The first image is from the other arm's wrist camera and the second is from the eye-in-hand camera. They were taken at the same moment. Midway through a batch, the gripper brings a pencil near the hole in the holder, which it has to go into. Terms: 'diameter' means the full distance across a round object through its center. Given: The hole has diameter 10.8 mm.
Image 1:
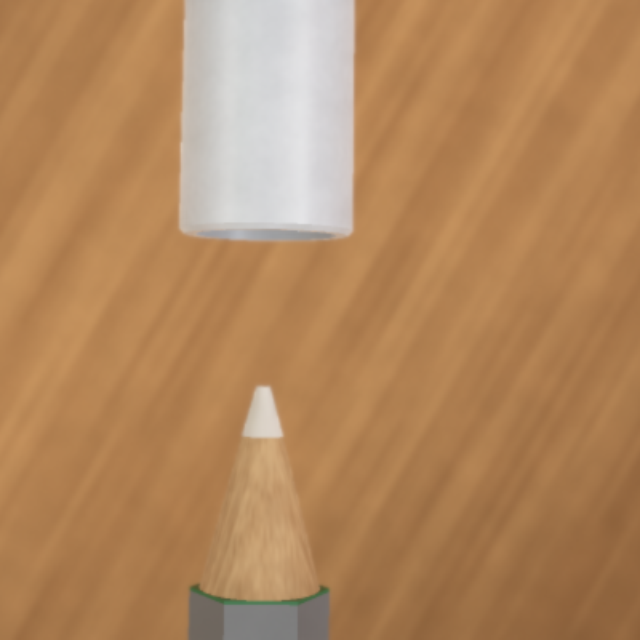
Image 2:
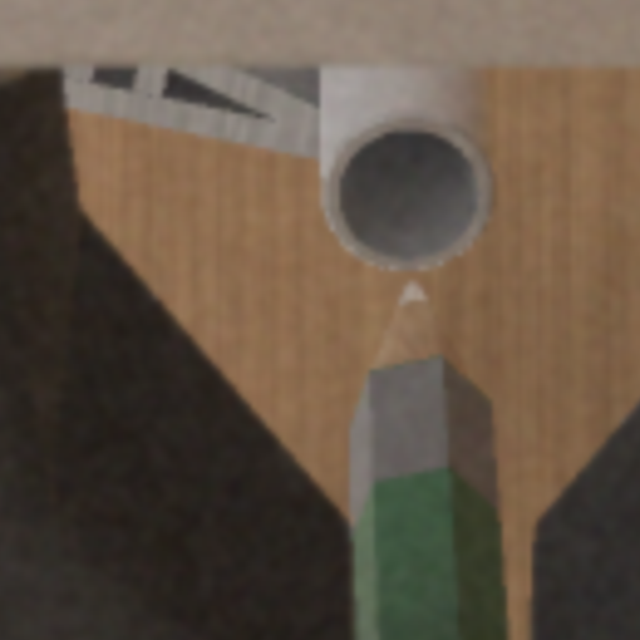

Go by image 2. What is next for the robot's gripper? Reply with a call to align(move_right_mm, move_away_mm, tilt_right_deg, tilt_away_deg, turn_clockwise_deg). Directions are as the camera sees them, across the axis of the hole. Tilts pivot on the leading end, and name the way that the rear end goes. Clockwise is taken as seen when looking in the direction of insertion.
align(0.0, 0.0, 0, 0, 0)
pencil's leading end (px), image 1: [263, 386]
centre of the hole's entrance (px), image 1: [265, 235]
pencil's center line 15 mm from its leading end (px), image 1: [259, 592]
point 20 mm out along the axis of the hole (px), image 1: [261, 503]
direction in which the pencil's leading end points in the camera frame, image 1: [0.02, -0.99, 0.14]
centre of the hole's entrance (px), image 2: [408, 196]
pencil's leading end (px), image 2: [413, 288]
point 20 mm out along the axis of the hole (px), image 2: [417, 361]
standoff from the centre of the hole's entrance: 11.4 mm
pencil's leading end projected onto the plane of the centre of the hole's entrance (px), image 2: [408, 196]
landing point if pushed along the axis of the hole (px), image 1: [265, 235]

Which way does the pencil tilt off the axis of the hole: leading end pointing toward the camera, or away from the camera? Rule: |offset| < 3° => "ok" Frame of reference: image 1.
ok
